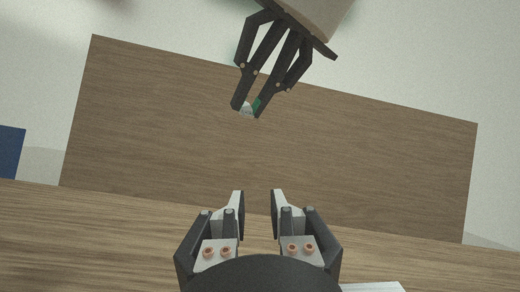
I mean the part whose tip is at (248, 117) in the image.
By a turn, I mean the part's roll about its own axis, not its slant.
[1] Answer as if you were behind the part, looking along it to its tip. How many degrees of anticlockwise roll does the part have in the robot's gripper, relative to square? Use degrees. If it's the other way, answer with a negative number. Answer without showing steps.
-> -10
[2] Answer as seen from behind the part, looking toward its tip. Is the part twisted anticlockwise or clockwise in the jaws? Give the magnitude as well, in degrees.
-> 10° clockwise
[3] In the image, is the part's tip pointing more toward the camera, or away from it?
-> toward
